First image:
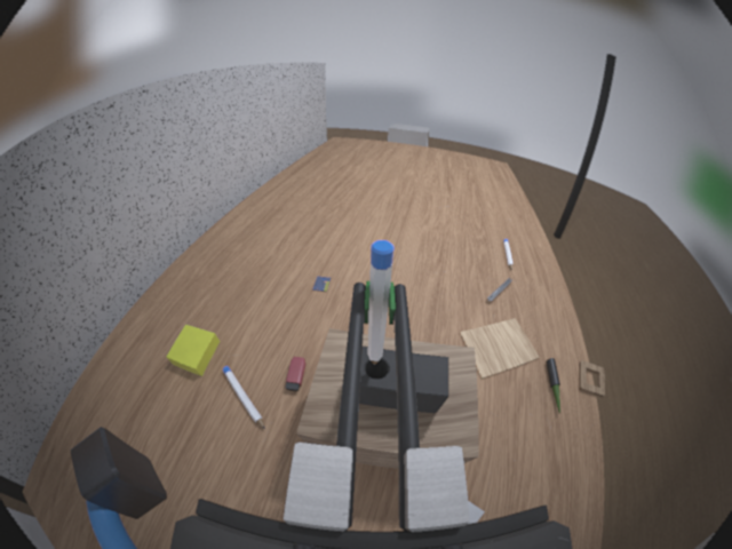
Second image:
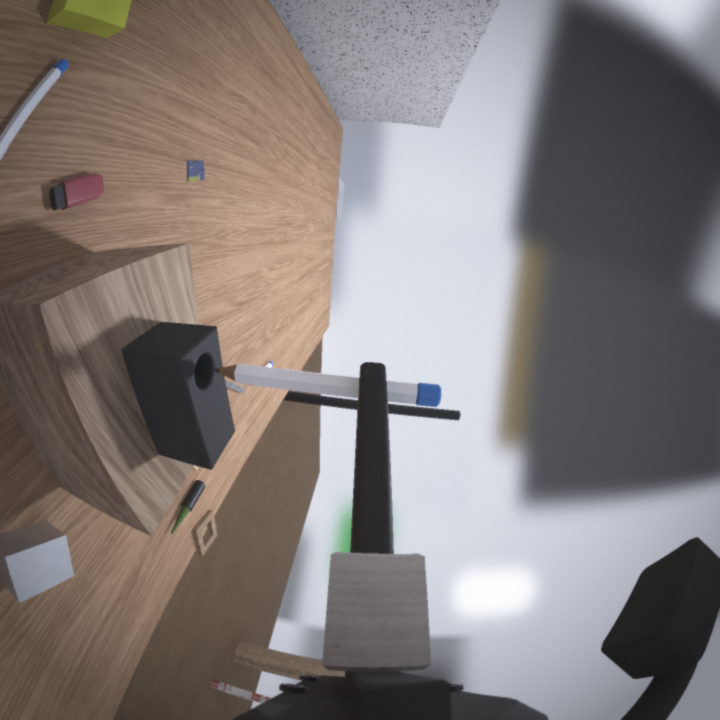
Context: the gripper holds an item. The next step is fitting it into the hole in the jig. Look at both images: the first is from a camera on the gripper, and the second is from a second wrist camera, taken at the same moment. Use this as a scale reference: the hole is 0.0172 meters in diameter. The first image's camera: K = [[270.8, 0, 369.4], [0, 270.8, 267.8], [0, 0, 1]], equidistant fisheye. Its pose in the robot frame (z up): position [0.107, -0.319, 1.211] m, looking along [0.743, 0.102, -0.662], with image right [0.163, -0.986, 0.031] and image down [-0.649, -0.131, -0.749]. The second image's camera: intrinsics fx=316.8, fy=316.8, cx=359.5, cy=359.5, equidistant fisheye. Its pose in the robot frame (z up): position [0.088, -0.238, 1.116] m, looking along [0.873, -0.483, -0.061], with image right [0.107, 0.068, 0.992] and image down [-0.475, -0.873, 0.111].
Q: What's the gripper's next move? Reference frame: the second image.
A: It's lined up and straight, so slide it straight in.
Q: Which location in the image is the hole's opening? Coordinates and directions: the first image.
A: (376,368)
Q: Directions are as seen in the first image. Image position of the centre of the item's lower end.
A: (374,364)
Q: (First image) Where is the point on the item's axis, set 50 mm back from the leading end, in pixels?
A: (377,321)
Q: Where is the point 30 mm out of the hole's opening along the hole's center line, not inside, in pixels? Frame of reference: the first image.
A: (379,346)
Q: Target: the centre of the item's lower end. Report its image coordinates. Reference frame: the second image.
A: (214,369)
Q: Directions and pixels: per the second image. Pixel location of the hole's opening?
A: (205,371)
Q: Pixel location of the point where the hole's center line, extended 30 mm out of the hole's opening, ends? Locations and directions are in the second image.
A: (261,379)
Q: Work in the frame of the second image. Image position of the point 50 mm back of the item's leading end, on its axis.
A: (317,383)
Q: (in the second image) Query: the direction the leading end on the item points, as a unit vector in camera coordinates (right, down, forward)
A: [-0.99, -0.10, 0.07]
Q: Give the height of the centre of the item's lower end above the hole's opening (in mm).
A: 6.0 mm
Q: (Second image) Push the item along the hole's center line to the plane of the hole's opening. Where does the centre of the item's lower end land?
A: (204,368)
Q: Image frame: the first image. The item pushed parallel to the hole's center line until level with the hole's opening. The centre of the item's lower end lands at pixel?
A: (374,368)
